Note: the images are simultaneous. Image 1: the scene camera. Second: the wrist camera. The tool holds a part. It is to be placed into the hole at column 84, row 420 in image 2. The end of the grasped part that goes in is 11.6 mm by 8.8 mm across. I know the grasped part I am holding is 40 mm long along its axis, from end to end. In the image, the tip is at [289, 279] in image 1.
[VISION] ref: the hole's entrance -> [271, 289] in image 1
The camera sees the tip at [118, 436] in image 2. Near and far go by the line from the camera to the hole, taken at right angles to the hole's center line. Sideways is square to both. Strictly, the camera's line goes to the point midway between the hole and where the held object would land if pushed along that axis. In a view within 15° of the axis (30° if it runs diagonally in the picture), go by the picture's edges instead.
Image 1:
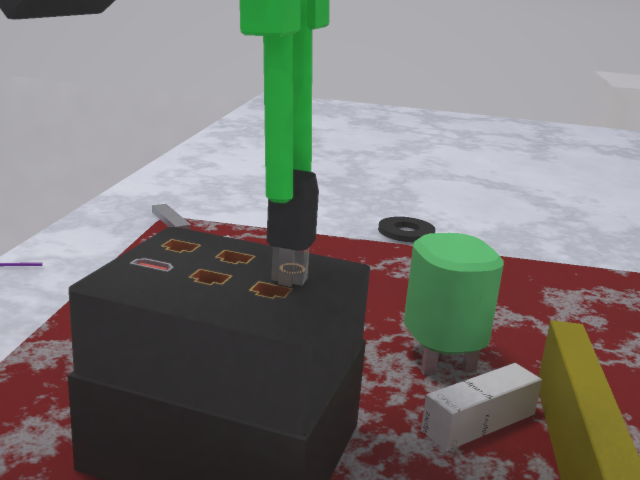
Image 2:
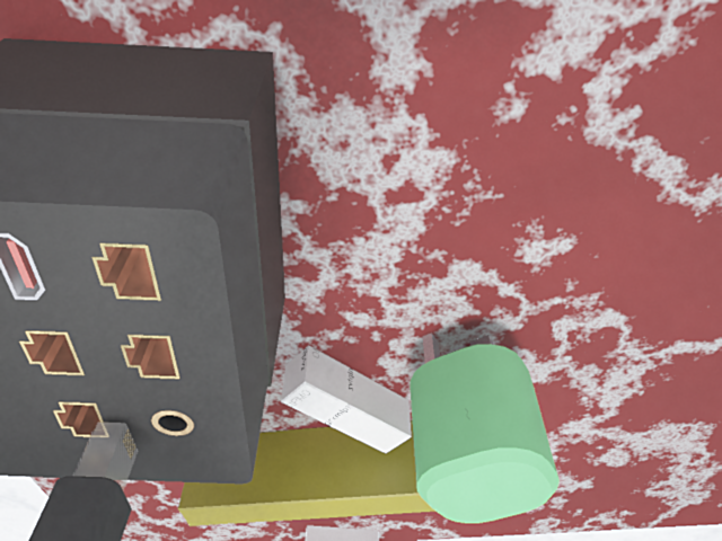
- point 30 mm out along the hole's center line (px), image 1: [275, 209]
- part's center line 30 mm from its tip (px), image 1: [293, 201]
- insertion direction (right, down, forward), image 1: [-0.07, 0.93, 0.36]
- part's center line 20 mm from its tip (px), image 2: [86, 515]
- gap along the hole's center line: 1.5 mm
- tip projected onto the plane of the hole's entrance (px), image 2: [121, 430]
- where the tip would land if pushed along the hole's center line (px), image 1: [289, 283]
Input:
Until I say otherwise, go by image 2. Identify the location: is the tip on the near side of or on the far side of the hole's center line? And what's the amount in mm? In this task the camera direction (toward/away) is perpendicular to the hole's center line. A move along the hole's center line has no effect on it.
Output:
far side, 0.2 mm
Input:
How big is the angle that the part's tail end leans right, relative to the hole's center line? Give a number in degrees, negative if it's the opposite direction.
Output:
-1
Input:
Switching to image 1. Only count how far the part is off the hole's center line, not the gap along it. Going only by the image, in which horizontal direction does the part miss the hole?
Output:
Rightward
